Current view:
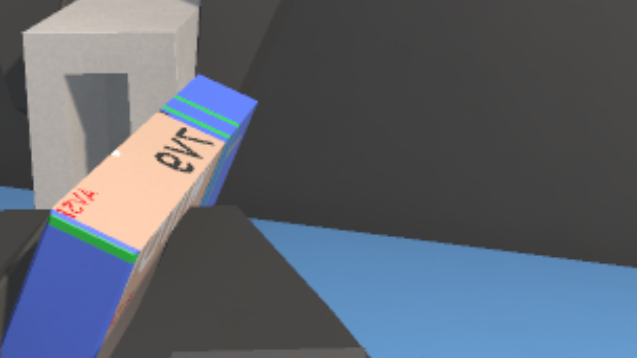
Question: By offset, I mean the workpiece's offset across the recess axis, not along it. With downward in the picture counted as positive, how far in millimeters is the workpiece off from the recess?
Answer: -3.1 mm
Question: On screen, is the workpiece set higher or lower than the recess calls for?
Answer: higher
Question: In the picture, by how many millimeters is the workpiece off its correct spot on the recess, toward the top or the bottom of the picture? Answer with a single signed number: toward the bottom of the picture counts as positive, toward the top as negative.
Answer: -3.1 mm
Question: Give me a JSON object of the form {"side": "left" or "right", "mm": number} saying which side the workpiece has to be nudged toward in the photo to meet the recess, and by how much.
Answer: {"side": "left", "mm": 21.7}
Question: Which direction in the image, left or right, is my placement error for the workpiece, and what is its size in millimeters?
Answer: Right, 21.7 mm
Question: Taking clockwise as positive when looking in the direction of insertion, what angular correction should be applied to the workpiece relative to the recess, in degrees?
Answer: -24°
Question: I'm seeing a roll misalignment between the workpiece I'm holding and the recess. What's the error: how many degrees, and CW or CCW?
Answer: 24° CW
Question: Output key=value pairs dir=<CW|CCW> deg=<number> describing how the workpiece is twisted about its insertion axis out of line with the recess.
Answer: dir=CW deg=24
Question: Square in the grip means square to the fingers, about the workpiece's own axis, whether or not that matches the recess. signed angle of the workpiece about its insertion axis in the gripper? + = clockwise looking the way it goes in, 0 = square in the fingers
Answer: +24°
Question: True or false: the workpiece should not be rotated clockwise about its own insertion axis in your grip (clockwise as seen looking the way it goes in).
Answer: True
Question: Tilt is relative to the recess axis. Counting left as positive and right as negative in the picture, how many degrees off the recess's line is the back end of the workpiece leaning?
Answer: 6°
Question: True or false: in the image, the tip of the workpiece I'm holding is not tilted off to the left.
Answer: True
